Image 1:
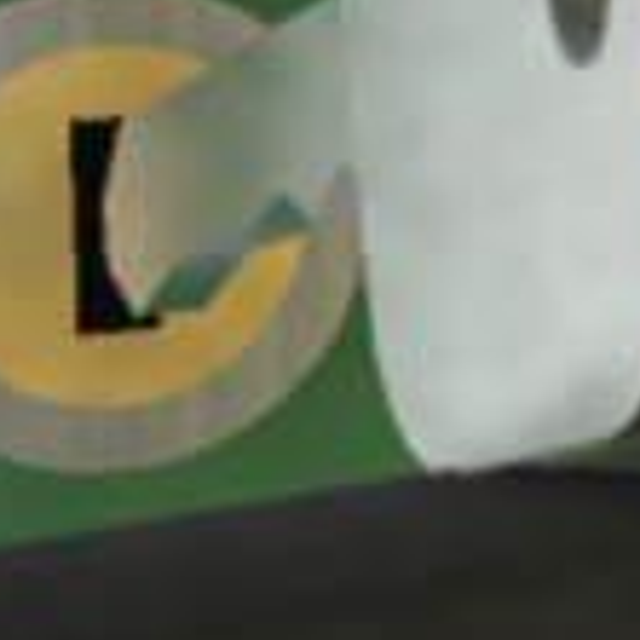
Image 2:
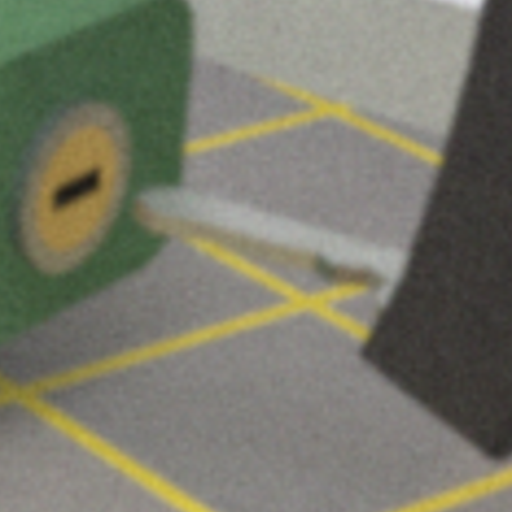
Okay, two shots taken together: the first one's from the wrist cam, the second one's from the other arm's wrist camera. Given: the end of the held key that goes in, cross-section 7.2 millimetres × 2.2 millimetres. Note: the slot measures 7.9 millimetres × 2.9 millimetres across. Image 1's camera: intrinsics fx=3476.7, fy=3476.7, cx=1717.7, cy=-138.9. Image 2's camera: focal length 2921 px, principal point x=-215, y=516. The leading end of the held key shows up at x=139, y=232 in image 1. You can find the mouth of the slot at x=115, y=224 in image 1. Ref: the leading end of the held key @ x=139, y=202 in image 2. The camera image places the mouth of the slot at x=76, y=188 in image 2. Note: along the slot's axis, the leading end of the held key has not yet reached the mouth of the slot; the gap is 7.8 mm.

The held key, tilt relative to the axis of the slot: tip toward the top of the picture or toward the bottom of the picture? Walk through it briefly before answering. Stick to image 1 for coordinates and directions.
Tip at x=139, y=232
30 mm back along its center line: x=430, y=88
If it were straight, that would be at x=398, y=265
The difference has a component of 176.1 px toward the top of the picture
At about 36.03 px/mm, that's 176.1 / 36.03 = 4.9 mm
Its back end leans asin(4.9 / 30) = 9° that way, so its tip points toward the bottom of the picture
Final answer: down
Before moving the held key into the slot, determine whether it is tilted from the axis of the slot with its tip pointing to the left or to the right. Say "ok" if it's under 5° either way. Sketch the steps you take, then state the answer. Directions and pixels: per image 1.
Tip at x=139, y=232
30 mm back along its center line: x=430, y=88
If it were straight, that would be at x=398, y=265
The difference has a component of 31.6 px to the right
At about 36.74 px/mm, that's 31.6 / 36.74 = 0.9 mm
Its back end leans asin(0.9 / 30) = 2° that way, so its tip points to the left
Final answer: ok
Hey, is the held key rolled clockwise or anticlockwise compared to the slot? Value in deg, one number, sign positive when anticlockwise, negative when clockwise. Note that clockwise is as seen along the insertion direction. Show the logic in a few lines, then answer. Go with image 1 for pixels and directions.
Across its tip, its midline runs from x=137, y=202 to x=142, y=263
Matched to the slot, that would run from x=137, y=202 to x=142, y=263
So it's rolled about 0°
Final answer: 0
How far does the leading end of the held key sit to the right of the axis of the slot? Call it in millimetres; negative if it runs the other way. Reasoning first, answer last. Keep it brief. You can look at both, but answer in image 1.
Tip at x=139, y=232, slot at x=115, y=224
Gap along the axis ≈ 7.8 mm
Pushed straight in, it lands at x=88, y=226
Its miss has a component of 26.5 px to the left
Scale that way ≈ 29.59 px/mm
Offset = 26.5 / 29.59 = 0.9 mm
Final answer: -0.9
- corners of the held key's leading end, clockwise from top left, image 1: x=104, y=204, x=170, y=199, x=175, y=261, x=108, y=266
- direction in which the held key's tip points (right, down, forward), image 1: [-0.62, 0.22, 0.76]
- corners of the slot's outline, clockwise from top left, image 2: x=53, y=187, x=101, y=164, x=99, y=190, x=51, y=213
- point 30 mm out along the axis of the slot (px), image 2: x=327, y=277
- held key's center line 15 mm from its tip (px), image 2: x=277, y=243
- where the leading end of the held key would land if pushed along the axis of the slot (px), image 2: x=77, y=180
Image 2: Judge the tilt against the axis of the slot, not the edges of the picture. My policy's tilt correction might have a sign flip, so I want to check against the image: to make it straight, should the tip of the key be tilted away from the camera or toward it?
The tip should be tilted away from the camera.
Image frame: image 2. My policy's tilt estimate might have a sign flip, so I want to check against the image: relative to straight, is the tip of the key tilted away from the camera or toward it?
The tip is tilted toward the camera.
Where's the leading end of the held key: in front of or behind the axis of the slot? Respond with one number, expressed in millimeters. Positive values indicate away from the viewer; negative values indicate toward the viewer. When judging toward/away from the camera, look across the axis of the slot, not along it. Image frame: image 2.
-0.4
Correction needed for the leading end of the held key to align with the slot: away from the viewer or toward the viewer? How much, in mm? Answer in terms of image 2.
0.4 mm away
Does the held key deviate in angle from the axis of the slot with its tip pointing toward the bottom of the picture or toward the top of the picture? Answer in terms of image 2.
down
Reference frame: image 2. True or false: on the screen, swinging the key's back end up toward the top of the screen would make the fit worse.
True
